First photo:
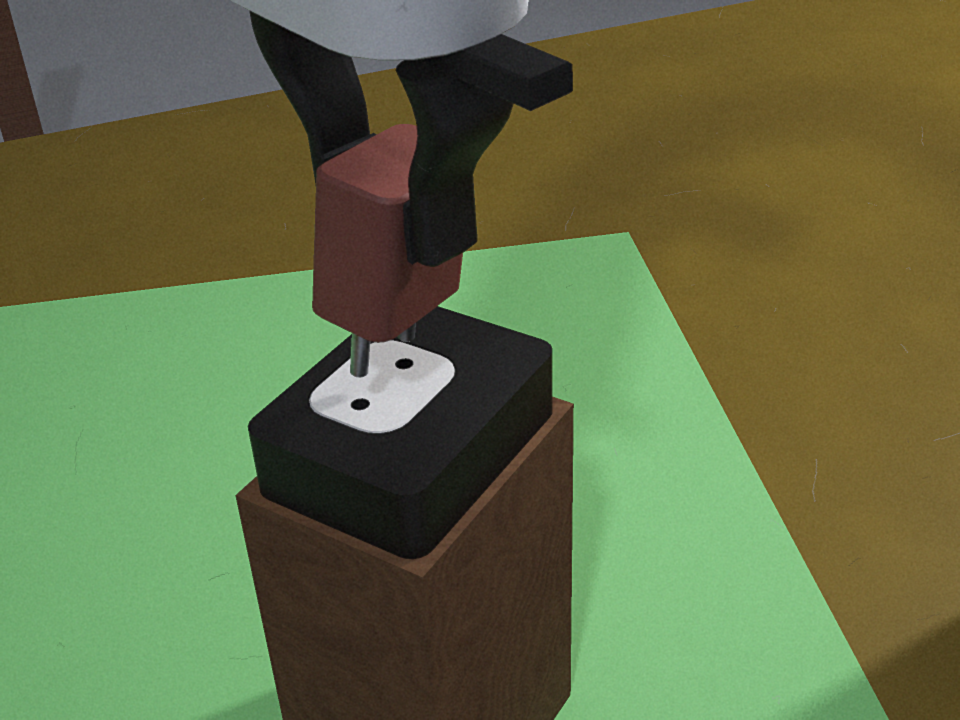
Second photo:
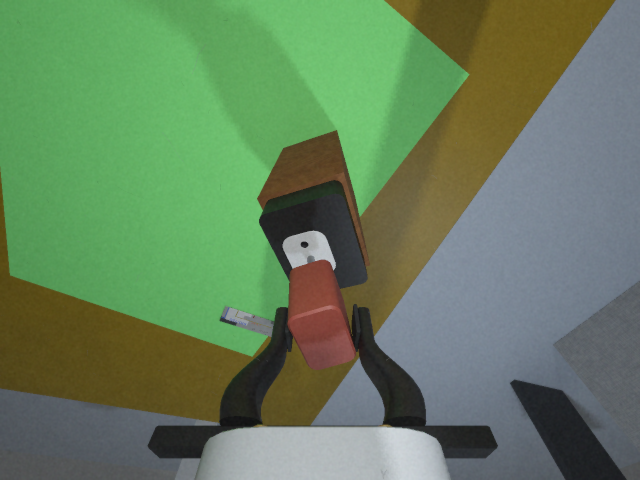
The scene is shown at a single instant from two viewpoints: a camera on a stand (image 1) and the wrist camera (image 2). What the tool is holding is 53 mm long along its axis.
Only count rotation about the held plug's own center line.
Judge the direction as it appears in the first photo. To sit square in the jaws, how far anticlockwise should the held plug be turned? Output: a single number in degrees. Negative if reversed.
-17
